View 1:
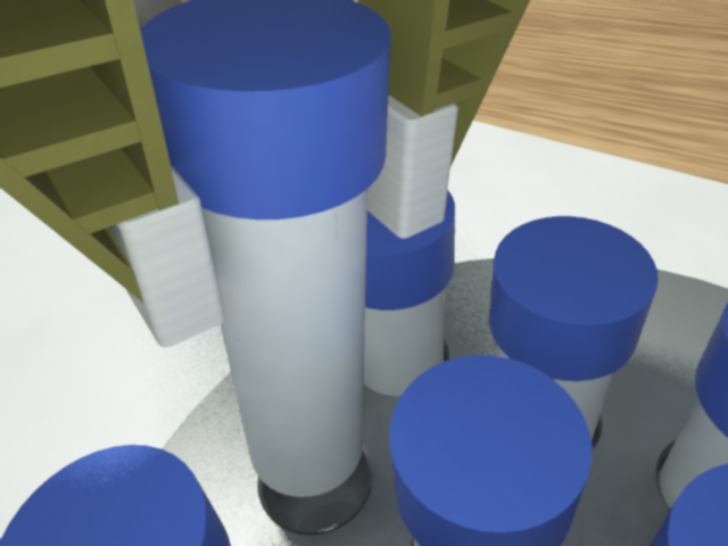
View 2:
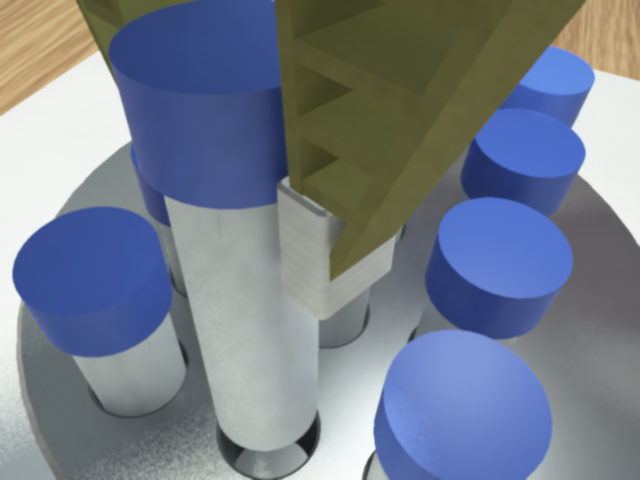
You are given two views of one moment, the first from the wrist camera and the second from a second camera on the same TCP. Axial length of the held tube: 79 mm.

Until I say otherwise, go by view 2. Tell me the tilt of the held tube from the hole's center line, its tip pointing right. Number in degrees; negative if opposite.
+1.0
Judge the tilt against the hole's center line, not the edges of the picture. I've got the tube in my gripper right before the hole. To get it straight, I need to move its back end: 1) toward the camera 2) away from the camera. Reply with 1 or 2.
1
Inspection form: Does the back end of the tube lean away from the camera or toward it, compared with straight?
The back end leans 5.7° away from the camera.
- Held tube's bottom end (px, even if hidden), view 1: (306, 446)
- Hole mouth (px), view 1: (315, 476)
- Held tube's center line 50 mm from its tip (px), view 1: (286, 249)
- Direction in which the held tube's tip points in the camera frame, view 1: [-0.01, 0.73, 0.69]
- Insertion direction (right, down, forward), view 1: [0.09, 0.71, 0.69]
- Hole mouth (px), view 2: (268, 426)
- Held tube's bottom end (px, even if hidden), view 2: (267, 404)
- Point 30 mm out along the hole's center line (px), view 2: (264, 363)
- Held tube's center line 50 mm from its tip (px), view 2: (248, 231)
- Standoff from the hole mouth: 12.0 mm
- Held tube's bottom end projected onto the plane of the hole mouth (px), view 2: (268, 426)
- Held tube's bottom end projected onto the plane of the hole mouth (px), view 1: (315, 476)
